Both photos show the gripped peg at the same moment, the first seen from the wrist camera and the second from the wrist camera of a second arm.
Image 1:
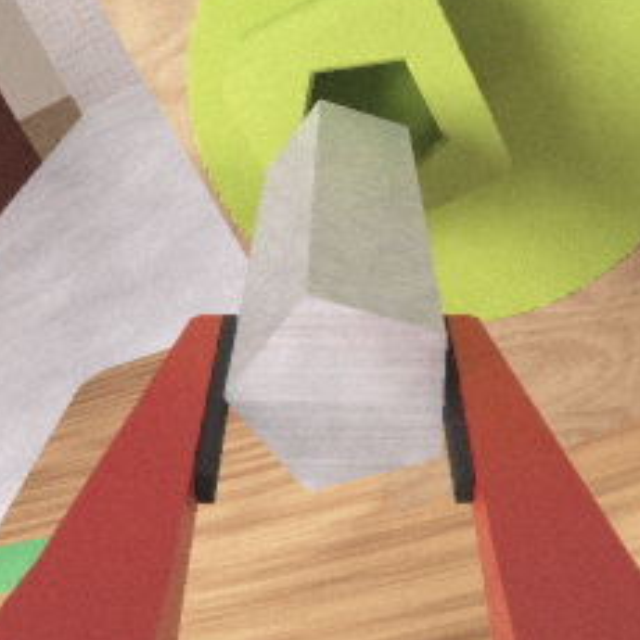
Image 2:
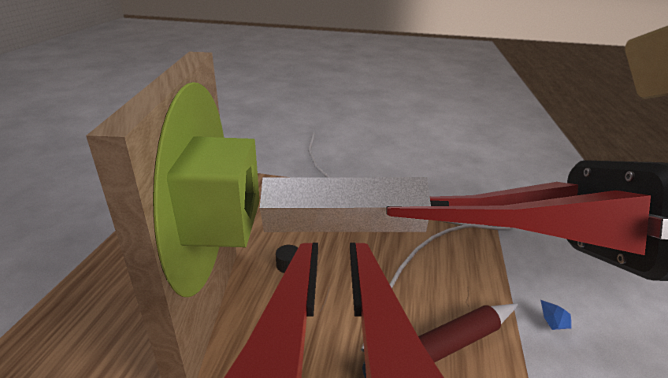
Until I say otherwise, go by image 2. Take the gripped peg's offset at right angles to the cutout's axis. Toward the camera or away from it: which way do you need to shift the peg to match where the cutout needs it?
Away

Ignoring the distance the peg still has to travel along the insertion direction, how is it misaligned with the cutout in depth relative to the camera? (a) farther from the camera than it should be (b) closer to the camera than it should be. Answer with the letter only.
b
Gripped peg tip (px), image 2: (264, 203)
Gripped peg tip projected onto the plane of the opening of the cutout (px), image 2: (248, 203)
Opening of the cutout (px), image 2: (250, 191)
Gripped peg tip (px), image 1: (344, 170)
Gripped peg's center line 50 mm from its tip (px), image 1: (344, 279)

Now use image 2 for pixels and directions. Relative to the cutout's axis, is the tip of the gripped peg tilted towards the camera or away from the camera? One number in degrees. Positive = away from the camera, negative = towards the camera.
1

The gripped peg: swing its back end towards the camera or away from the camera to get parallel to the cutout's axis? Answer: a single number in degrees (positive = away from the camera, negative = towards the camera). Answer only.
1

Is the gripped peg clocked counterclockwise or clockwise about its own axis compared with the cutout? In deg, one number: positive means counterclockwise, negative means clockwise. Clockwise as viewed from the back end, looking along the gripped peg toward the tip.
-26
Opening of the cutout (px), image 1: (368, 126)

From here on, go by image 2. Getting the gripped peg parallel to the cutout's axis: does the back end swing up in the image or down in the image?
Down

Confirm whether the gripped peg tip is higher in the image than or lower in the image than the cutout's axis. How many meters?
Lower, 0.006 m
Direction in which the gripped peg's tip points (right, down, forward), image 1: [0.01, -0.33, 0.94]
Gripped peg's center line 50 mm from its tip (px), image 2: (358, 203)
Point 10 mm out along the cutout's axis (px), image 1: (370, 144)
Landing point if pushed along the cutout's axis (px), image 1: (343, 154)
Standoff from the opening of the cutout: 0.009 m
